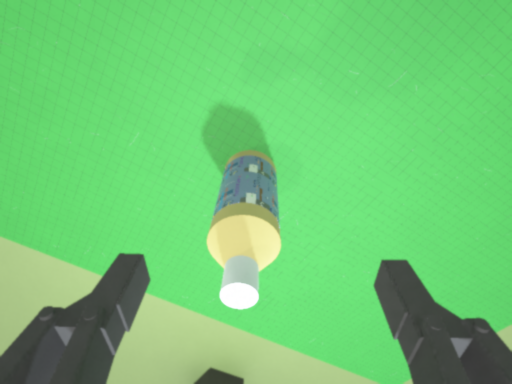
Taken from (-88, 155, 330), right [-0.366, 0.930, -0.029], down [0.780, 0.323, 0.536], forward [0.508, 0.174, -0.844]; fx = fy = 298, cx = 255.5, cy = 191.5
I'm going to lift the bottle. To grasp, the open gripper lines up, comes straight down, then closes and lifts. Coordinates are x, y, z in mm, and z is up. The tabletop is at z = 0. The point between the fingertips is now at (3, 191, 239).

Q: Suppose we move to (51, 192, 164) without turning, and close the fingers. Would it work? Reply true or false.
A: false
